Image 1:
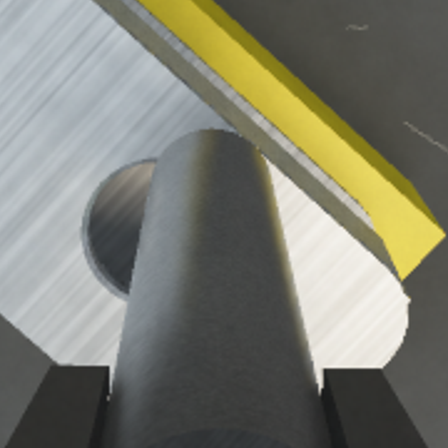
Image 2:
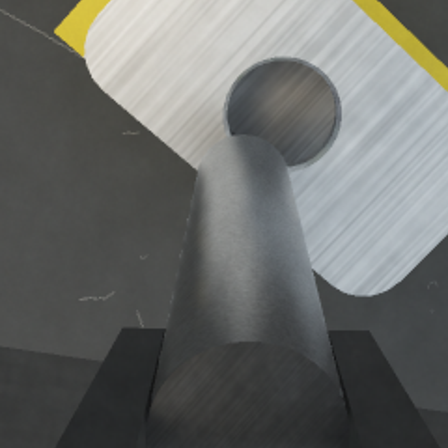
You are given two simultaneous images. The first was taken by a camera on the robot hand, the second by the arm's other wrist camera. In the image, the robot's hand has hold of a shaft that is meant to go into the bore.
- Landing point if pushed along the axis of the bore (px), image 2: (241, 163)
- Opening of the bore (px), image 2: (282, 115)
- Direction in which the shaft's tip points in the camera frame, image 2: [-0.04, -0.17, 0.99]
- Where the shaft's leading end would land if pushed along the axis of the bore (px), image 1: (213, 171)
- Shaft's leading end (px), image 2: (243, 179)
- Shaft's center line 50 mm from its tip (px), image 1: (213, 314)
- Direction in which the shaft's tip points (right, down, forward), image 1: [-0.04, -0.17, 0.99]
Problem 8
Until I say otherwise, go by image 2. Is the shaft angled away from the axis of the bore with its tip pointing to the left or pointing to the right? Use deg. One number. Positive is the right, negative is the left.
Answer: 1.3
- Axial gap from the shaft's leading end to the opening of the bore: 12 mm
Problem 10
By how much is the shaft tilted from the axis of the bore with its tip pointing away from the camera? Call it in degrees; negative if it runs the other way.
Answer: 3.0
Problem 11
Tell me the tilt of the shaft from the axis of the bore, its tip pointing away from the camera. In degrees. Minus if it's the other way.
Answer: 3.0
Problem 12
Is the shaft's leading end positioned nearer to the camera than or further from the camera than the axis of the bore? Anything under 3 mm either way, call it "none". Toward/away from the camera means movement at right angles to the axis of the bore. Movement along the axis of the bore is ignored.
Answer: Further
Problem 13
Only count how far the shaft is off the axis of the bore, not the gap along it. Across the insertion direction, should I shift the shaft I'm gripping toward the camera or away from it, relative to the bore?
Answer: I should shift it toward the camera.
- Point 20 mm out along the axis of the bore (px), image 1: (148, 271)
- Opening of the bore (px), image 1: (159, 234)
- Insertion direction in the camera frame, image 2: [-0.07, -0.21, 0.98]
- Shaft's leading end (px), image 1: (211, 188)
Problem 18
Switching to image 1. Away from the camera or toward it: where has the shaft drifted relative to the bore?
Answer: Toward it
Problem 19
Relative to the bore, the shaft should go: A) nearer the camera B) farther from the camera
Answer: B
